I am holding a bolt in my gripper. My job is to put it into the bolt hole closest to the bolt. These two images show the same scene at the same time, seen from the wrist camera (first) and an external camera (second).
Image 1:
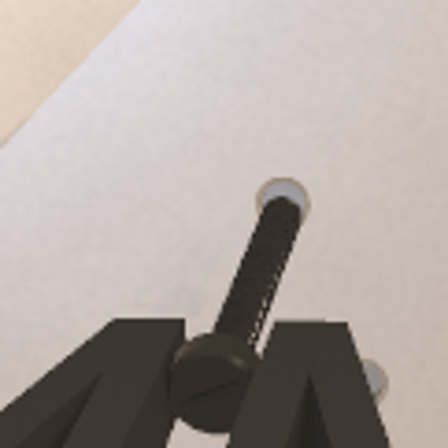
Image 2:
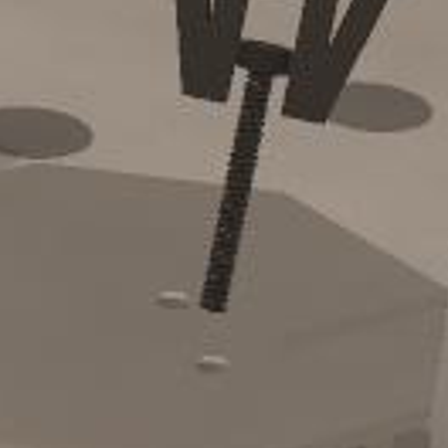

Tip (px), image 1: (282,214)
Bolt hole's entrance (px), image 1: (282,204)
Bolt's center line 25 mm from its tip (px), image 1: (219,376)
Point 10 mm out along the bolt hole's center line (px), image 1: (272,222)
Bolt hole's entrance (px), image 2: (212,364)
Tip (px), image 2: (212,309)
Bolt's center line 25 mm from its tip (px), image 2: (262,67)
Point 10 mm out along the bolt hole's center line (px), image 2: (220,276)
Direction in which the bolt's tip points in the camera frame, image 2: [-0.20, 0.95, 0.24]
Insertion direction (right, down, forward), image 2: [-0.08, 0.87, 0.48]
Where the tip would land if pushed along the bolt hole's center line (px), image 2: (207,364)
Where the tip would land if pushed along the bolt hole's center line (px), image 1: (288,203)
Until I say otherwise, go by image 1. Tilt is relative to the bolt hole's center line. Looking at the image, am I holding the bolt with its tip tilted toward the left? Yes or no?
No
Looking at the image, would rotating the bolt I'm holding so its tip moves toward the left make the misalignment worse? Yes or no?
No
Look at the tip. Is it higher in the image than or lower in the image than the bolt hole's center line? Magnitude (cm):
Higher, 0.01 cm
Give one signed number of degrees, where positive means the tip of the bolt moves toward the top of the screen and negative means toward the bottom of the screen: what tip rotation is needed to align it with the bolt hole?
-15
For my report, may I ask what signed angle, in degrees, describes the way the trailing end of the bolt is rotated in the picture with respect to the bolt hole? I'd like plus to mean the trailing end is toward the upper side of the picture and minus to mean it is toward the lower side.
-15°
